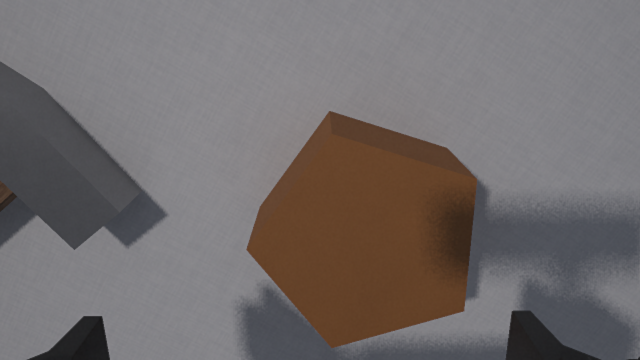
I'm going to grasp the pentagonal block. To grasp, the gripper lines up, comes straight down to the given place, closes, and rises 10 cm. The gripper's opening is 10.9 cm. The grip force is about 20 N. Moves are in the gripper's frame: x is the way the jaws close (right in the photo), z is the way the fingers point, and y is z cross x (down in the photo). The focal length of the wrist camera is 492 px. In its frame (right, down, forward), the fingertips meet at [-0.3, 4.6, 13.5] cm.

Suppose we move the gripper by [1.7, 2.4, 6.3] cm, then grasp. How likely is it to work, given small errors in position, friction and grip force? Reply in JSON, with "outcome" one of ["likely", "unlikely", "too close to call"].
{"outcome": "likely"}

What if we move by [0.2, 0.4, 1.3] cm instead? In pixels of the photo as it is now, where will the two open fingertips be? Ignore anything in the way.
[136, 334] and [497, 329]

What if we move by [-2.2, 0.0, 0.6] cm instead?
[40, 339] and [422, 335]
